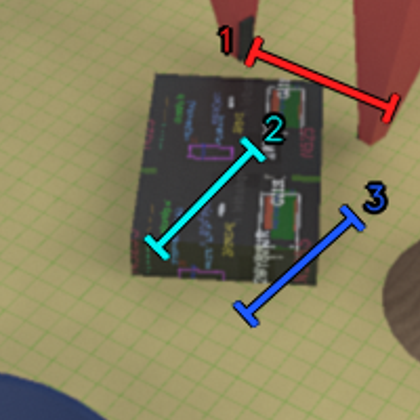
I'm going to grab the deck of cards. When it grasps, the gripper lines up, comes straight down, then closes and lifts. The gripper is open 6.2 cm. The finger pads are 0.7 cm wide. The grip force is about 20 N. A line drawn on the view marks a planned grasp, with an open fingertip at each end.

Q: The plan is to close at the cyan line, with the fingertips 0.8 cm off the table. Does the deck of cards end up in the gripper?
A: No
